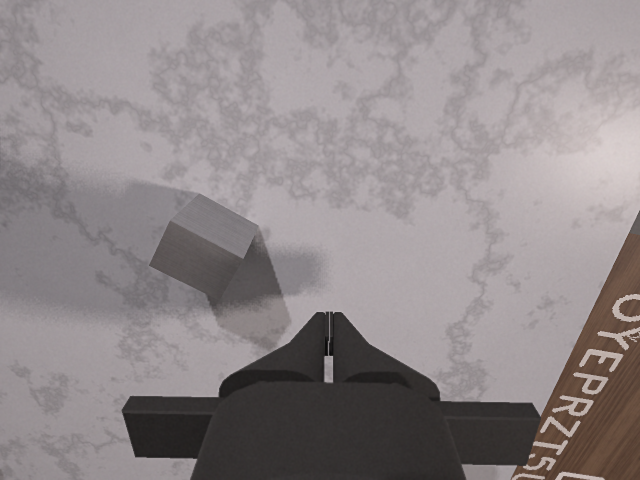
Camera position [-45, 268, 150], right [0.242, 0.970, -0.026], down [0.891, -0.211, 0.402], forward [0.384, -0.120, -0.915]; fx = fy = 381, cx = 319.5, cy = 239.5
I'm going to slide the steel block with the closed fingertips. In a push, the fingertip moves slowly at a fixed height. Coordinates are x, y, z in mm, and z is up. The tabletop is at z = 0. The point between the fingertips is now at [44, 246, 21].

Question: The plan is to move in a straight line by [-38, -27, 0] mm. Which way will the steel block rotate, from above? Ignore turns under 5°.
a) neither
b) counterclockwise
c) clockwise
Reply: b

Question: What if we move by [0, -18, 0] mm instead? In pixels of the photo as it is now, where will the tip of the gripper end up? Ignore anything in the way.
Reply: [287, 328]
